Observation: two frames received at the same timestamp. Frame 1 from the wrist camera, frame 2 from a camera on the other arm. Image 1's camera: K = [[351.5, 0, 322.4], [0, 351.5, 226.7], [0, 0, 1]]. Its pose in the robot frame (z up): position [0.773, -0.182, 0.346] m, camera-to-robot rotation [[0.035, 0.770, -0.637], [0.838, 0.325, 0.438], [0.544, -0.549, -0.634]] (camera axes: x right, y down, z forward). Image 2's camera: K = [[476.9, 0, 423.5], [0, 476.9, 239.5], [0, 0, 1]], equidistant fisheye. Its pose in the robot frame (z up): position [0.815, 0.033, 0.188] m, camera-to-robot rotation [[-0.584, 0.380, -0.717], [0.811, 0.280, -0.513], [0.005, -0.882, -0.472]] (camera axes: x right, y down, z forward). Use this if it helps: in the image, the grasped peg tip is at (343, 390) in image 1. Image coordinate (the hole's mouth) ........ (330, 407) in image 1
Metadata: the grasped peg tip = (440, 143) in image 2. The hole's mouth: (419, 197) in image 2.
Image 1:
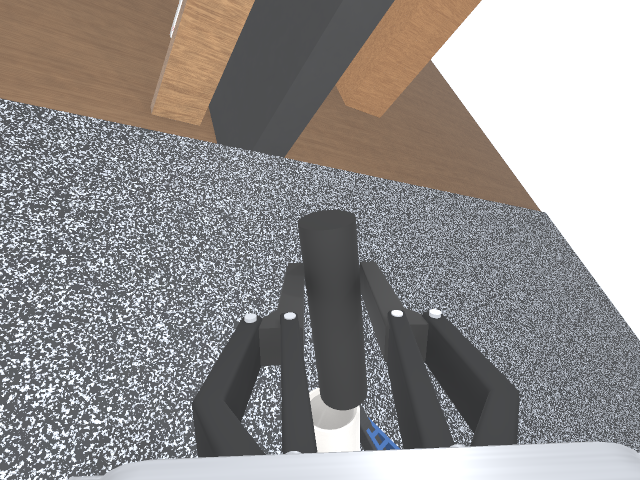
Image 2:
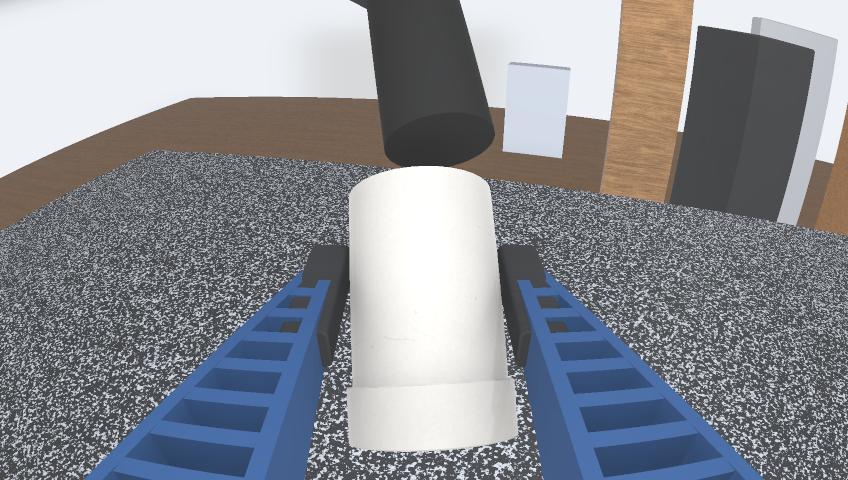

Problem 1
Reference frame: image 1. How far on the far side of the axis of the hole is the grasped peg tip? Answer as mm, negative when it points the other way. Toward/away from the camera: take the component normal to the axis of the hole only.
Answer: 0.4
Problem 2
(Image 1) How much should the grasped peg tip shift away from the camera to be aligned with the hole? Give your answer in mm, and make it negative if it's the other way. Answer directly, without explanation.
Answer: -0.4
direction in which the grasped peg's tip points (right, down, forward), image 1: [0.10, 0.93, 0.36]
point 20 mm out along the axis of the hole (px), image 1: (329, 382)
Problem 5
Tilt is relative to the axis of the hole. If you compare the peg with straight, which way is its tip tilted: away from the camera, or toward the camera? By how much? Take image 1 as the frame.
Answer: Away from the camera, 4 degrees
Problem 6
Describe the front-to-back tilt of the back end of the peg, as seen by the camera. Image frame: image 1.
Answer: Leaning toward the camera
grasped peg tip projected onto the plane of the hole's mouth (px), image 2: (443, 186)
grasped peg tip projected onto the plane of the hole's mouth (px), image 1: (343, 406)
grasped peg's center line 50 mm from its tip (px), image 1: (337, 326)
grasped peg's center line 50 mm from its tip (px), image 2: (415, 15)
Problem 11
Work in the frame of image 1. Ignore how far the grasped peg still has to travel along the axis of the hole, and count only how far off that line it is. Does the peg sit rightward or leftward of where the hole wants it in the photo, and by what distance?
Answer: Rightward, 9.1 mm
